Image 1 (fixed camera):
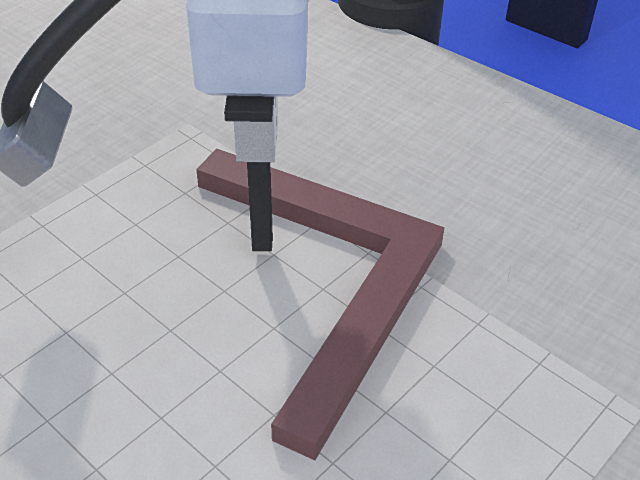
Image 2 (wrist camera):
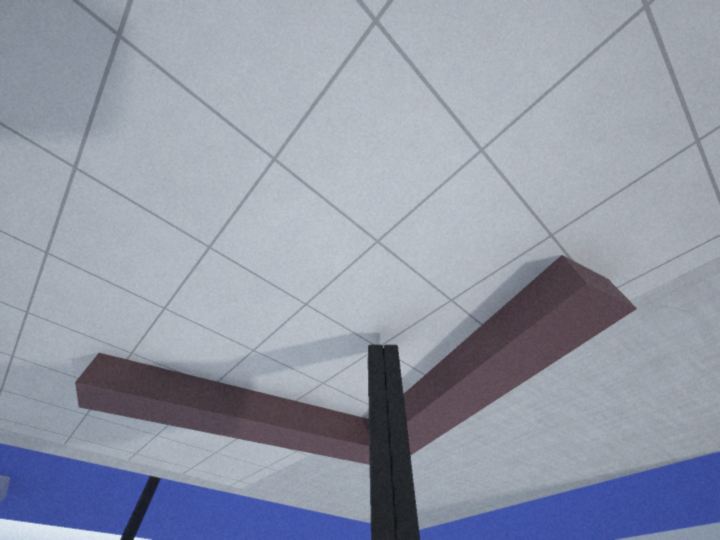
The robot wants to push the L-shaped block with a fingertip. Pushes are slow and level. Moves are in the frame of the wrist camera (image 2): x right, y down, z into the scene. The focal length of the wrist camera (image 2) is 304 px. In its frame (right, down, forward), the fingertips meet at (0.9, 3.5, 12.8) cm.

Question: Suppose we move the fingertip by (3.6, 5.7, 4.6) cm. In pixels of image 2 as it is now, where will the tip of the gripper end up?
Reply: (439, 431)

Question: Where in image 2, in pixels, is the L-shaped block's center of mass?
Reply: (348, 403)

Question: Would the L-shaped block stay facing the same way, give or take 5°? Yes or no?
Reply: No
